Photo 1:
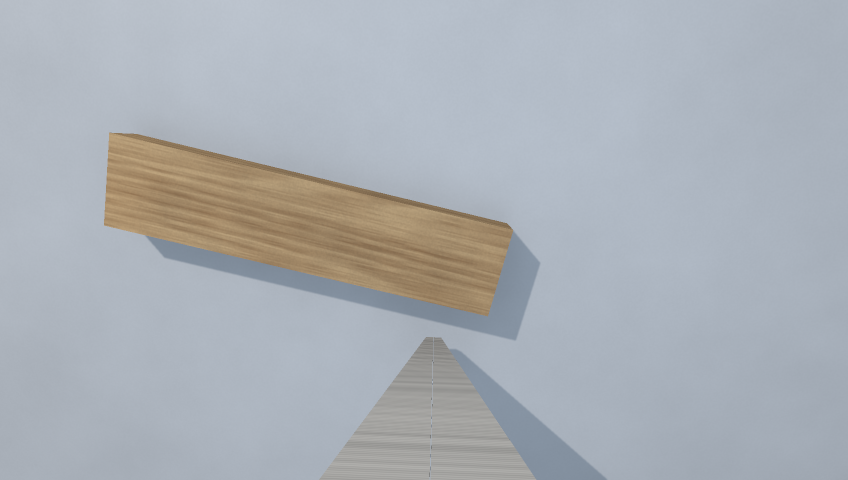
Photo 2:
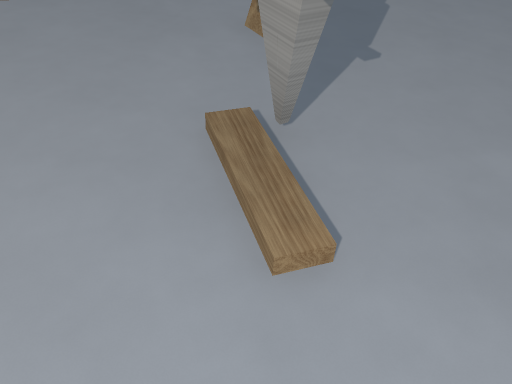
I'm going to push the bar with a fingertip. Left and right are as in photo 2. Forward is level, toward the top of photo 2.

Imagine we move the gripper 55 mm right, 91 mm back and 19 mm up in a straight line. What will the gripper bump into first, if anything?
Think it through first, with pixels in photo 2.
Path of the gripper's tip: [282, 122] to [389, 180]
Height above the table: 7 mm to 26 mm
Nothing is in the way.
Answer: Nothing
